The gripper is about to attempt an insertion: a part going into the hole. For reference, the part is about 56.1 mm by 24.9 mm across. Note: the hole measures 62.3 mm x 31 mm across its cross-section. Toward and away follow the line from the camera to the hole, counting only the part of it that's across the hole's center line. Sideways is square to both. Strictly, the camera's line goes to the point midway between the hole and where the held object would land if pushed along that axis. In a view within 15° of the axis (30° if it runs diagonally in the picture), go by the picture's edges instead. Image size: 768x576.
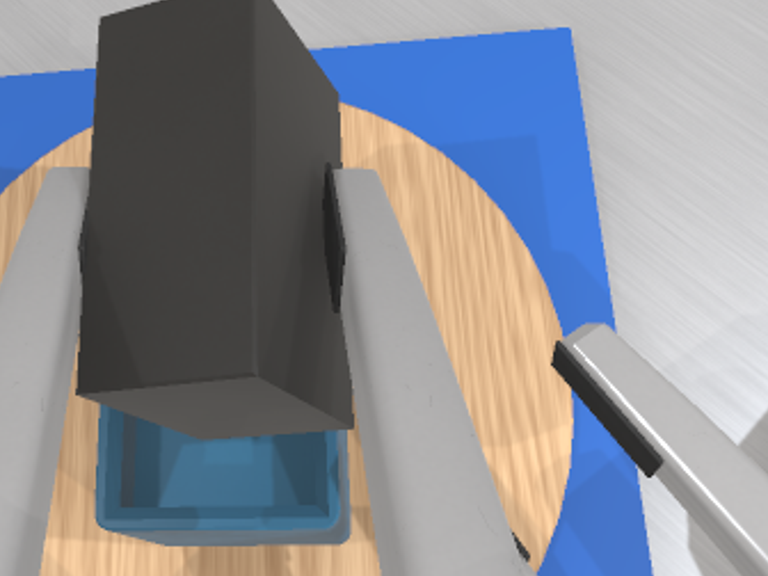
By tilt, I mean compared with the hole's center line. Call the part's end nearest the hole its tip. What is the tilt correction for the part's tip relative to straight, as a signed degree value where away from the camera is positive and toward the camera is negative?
+7°
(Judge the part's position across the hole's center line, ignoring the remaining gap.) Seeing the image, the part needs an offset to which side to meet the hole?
The left
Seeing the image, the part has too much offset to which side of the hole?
The right
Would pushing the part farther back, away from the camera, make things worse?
Yes
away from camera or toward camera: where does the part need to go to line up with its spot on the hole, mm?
toward camera, 1.9 mm
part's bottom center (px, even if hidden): x=274, y=261
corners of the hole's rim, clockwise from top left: x=131, y=147, x=303, y=134, x=315, y=503, x=116, y=506
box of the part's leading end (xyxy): [206, 98, 352, 437]
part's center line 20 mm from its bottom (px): x=222, y=219
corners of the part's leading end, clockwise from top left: x=209, y=125, x=337, y=98, x=352, y=426, x=206, y=437
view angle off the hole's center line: 19°
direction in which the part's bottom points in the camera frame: [0.43, 0.34, 0.84]
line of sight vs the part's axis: 29°
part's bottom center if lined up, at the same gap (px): x=211, y=303
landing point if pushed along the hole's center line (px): x=276, y=269
